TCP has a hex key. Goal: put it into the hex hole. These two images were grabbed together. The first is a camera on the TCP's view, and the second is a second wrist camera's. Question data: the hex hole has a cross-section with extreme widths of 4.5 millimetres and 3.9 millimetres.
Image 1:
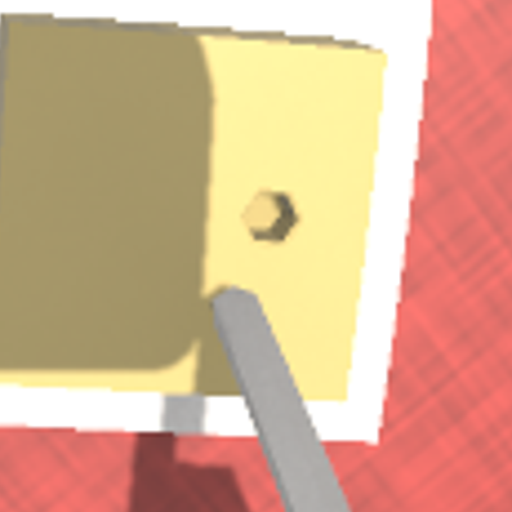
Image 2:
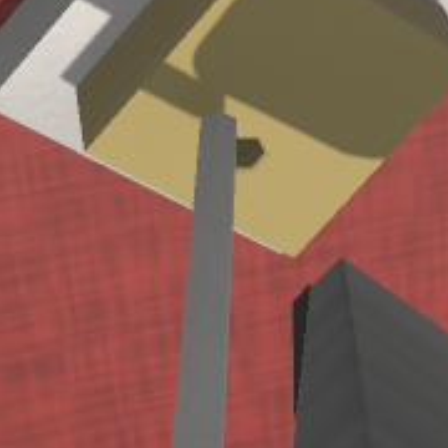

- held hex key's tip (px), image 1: [234, 306]
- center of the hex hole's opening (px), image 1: [271, 218]
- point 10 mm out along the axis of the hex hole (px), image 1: [302, 246]
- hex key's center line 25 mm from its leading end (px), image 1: [309, 489]
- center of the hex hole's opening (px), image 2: [244, 155]
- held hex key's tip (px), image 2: [218, 126]
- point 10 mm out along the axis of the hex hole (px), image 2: [264, 223]
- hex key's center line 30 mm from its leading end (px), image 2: [205, 332]
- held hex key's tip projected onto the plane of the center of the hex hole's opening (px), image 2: [214, 108]
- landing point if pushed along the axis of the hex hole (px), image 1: [226, 297]
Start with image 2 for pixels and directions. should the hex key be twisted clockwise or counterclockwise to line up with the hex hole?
counterclockwise
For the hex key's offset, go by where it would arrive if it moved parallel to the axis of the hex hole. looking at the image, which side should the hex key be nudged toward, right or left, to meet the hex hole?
right
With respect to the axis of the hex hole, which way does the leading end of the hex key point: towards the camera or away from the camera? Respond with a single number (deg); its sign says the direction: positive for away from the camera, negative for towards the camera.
10
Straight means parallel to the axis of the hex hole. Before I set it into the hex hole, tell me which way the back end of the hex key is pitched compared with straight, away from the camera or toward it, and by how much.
Toward the camera by 10°
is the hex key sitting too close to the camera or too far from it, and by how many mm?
too close to the camera, 7.2 mm
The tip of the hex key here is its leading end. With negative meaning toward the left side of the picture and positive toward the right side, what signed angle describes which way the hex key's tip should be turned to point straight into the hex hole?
-10°
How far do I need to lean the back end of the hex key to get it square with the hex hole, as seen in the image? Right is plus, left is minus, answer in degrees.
10°
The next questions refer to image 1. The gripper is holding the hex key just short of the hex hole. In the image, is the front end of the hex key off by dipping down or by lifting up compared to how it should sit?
up
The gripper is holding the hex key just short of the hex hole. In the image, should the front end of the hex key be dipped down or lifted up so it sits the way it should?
down
